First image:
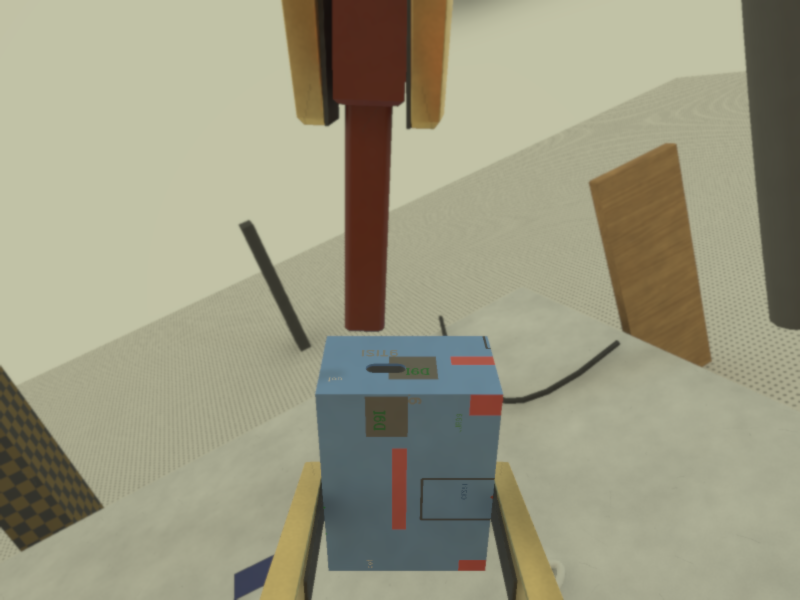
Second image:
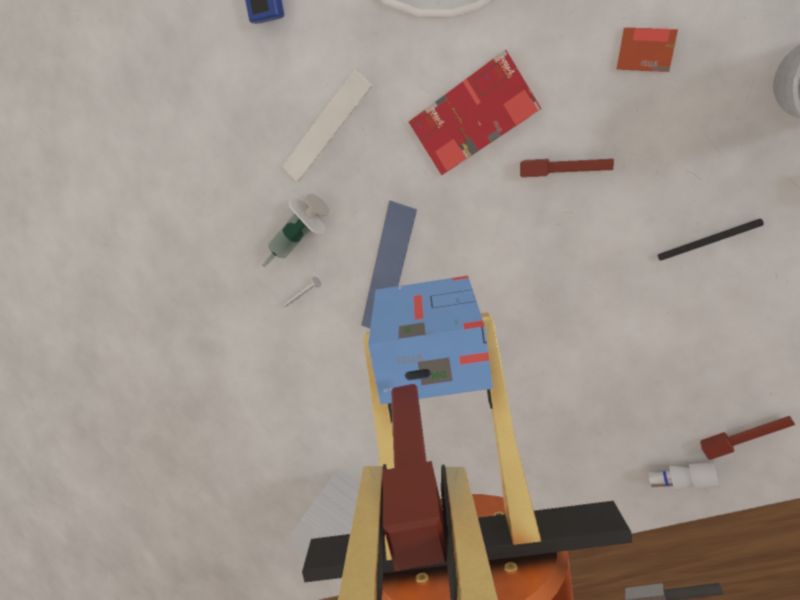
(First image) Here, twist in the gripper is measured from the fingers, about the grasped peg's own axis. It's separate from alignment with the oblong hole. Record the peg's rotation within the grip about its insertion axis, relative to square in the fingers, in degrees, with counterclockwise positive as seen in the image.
+12°
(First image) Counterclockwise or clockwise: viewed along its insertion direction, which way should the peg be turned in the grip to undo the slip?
It should be turned clockwise in the grip.
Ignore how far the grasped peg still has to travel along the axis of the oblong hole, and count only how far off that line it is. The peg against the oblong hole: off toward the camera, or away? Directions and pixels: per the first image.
away
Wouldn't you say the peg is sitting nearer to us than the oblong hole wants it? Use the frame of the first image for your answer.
No
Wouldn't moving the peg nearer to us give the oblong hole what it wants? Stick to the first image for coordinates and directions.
Yes
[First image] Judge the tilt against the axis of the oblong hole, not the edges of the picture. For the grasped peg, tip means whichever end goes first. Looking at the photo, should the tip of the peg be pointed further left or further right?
It should be pointed further right.
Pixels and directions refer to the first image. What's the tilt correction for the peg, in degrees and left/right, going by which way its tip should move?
2° right
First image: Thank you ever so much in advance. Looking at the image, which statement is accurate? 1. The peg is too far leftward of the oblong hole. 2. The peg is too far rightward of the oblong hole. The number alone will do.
1
